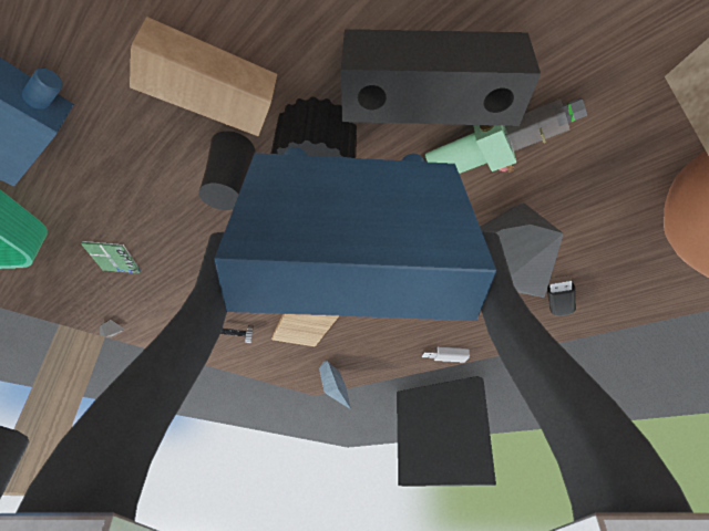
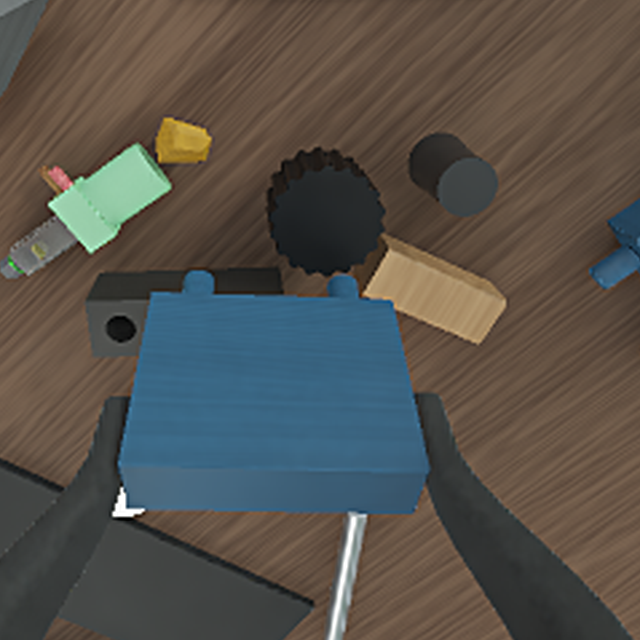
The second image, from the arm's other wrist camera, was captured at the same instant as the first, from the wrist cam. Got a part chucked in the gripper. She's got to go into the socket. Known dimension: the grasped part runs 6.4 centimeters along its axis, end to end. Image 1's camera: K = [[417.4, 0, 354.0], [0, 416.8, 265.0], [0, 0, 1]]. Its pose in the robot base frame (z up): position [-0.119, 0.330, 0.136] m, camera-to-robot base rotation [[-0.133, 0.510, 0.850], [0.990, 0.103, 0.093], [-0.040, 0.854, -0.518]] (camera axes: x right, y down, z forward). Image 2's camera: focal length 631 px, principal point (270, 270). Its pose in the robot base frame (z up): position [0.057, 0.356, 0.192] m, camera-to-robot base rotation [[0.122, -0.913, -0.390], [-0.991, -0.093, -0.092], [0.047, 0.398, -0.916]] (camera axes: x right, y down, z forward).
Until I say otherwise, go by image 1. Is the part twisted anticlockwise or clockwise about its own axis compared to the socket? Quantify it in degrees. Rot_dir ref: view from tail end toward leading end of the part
clockwise, 3°

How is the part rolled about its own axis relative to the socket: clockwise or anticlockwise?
clockwise
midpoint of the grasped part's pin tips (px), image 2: (270, 282)
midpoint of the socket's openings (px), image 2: (187, 326)
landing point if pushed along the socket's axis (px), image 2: (269, 269)

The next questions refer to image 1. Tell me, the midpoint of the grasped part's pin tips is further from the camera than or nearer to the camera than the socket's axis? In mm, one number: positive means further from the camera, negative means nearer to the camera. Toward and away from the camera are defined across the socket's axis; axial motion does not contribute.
+16.1

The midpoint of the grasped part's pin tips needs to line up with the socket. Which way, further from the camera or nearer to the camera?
nearer
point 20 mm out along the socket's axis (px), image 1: (439, 143)
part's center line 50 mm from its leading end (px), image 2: (272, 433)
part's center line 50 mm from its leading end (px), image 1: (354, 254)

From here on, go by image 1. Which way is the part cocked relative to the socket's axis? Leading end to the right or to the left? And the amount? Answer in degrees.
left, 4°

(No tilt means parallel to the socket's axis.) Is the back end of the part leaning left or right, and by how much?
Right, 4°
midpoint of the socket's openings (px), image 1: (435, 99)

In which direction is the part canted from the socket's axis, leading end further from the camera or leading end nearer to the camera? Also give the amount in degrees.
further, 17°

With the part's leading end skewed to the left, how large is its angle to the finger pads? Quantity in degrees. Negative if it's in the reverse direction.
0

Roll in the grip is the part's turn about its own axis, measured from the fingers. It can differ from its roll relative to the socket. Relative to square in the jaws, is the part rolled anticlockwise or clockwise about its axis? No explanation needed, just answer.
clockwise
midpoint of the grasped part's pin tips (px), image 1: (354, 160)
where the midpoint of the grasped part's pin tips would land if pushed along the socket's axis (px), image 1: (355, 141)
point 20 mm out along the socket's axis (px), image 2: (181, 361)
